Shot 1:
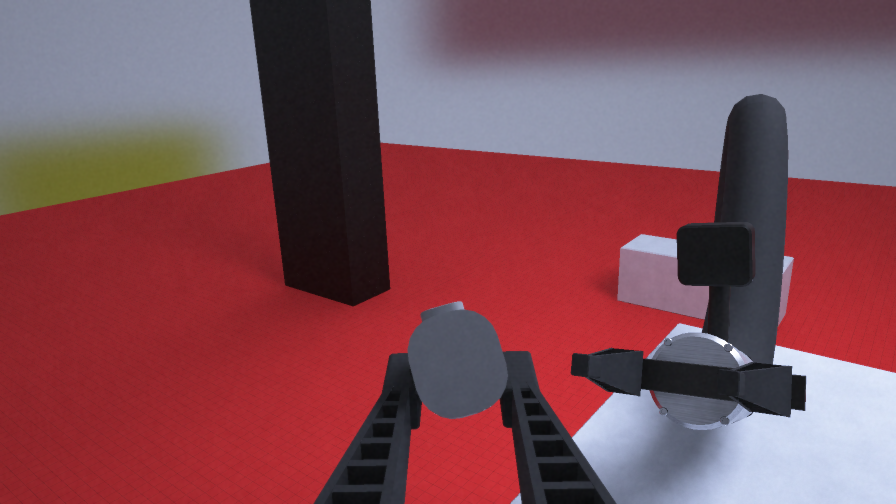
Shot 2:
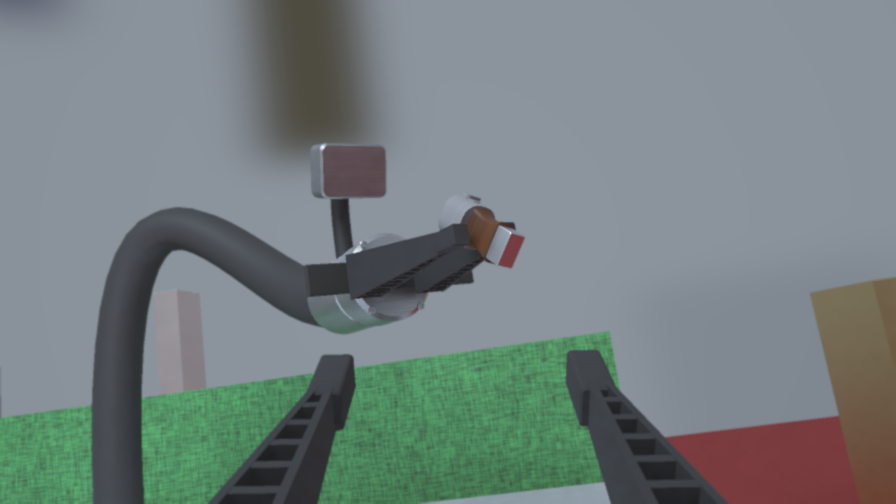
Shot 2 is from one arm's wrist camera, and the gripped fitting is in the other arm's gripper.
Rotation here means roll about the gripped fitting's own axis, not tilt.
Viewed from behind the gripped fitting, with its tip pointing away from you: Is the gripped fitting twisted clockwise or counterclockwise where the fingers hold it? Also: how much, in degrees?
15 degrees counterclockwise

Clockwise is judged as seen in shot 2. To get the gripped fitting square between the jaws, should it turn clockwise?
No

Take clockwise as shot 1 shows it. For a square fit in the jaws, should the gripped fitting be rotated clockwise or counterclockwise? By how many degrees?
15 degrees clockwise

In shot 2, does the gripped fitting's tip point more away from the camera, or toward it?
Toward
